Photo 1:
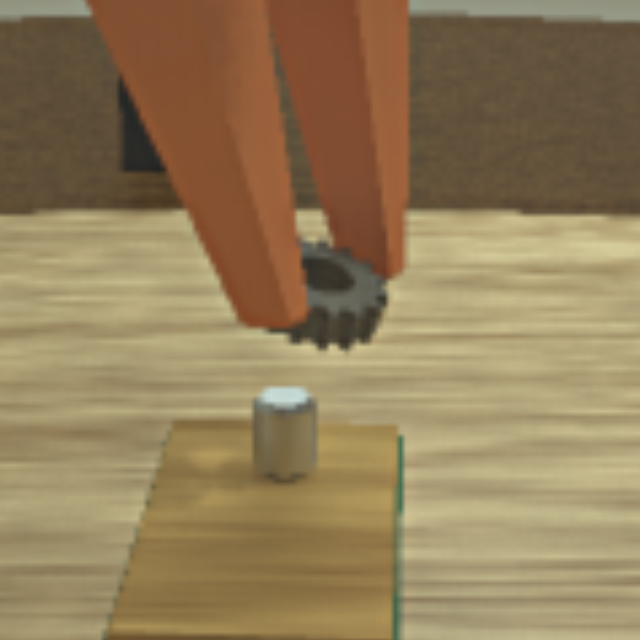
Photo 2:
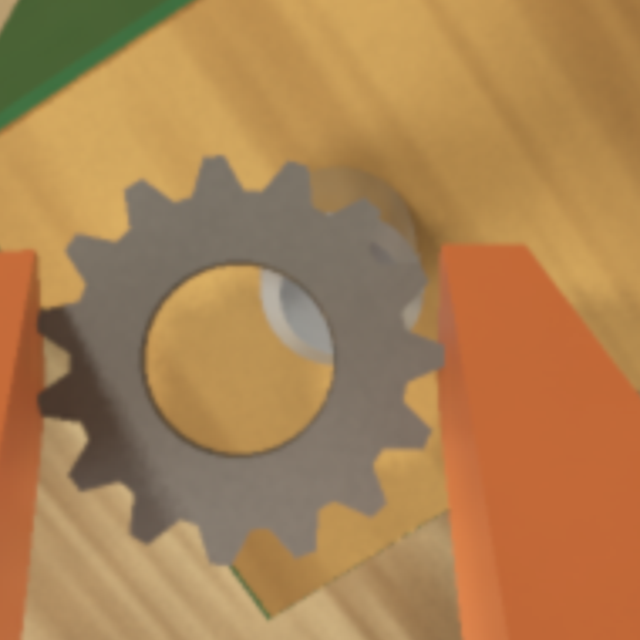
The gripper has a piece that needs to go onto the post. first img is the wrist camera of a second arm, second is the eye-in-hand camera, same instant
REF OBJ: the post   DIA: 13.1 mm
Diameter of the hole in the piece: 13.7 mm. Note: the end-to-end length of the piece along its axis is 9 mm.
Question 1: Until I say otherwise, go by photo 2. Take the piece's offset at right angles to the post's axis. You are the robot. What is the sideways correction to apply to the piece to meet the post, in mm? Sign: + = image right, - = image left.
+7.9 mm
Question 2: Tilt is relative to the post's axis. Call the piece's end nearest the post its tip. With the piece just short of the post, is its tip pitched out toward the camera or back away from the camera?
Back away from the camera
